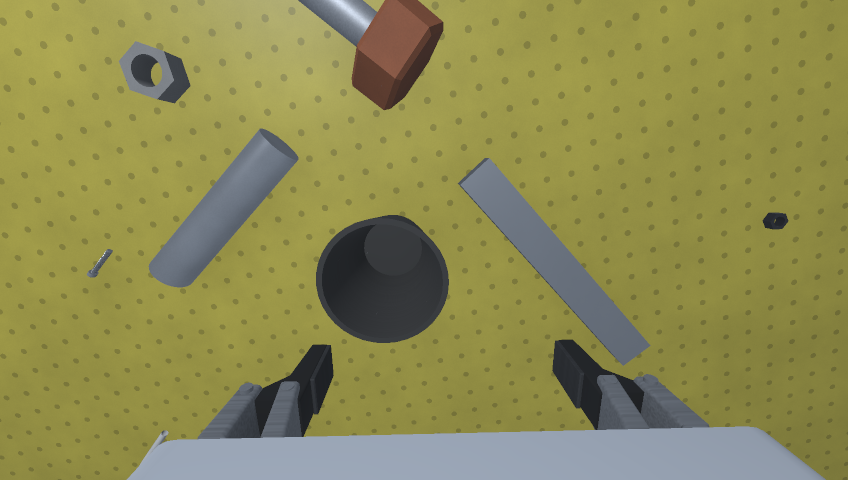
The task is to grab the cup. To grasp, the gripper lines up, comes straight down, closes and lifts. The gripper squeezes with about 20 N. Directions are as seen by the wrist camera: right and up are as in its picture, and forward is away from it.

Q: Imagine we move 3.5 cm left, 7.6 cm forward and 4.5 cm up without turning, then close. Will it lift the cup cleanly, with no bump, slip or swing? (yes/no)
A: yes

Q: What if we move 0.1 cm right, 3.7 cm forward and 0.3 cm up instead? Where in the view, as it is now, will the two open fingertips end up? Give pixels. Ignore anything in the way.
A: [352, 331] and [530, 327]

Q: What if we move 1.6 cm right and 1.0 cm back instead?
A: [363, 368] and [599, 363]

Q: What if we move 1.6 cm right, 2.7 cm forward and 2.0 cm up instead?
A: [375, 305] and [562, 302]

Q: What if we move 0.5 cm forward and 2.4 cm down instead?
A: [335, 406] and [549, 401]
